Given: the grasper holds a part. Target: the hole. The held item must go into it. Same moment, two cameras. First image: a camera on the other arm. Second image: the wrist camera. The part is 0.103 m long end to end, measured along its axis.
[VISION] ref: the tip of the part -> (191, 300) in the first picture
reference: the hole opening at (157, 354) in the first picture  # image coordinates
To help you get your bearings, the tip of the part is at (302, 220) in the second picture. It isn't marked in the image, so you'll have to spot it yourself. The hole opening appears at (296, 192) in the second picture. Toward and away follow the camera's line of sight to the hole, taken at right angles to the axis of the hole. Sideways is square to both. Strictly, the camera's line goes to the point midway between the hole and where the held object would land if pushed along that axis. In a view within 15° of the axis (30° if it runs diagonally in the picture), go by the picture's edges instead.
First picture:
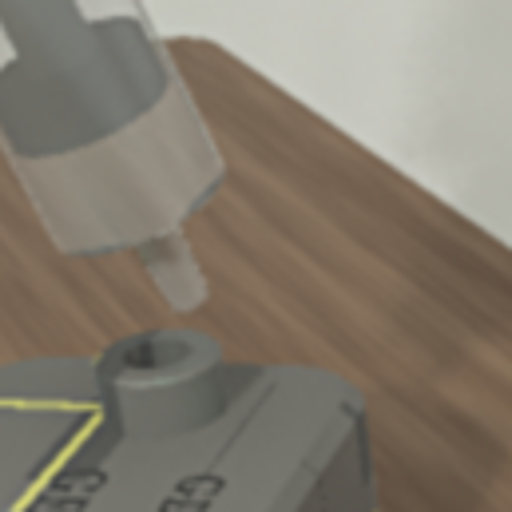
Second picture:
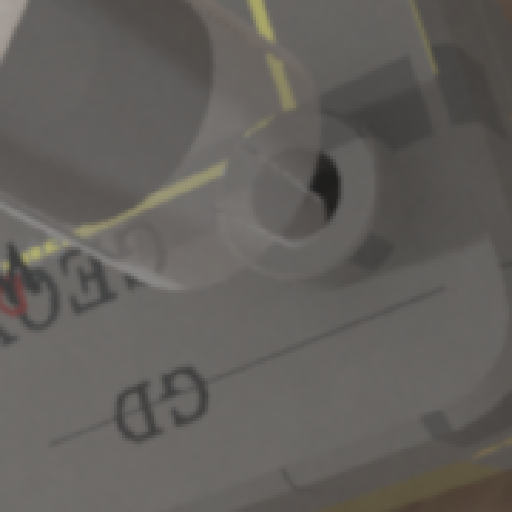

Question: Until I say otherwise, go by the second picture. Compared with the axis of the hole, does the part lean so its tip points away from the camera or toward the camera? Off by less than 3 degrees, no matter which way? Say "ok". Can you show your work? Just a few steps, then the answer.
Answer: If it were straight, the part would be seen about 24° from end-on
It's seen about 40° from end-on
Its tail end leans 40 - 24 = 16° away from the camera, so its tip points toward the camera
=> Toward
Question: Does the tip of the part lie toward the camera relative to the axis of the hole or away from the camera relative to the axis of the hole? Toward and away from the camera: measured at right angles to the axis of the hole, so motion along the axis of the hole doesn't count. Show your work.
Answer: The second picture: tip at (302, 220), hole at (296, 192)
The first picture: tip at (191, 300), hole at (157, 354)
Let g be the gap along the axis, d the offset away from the second picture's camera, and s the offset downward in the second picture
s ≈ 1.6 mm
In the second picture it looks -1.4 mm out along the axis: 0.41 g + 0.91 d - 0.01 s = -1.4
In the first picture it looks 4.8 mm out along the axis: 0.91 g - 0.12 d - 0.4 s = 4.8
Solving: g = 5.5 mm, d = -4.0 mm
=> Toward
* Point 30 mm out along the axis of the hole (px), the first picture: (110, 78)
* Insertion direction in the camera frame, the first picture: [0.05, 0.90, 0.44]
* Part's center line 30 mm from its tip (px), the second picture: (38, 63)
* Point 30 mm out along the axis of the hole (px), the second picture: (124, 107)
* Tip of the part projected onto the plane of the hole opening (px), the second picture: (329, 233)
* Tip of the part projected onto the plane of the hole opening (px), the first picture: (198, 349)
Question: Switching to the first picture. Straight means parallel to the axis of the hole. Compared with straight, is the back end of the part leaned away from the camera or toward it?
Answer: Toward the camera
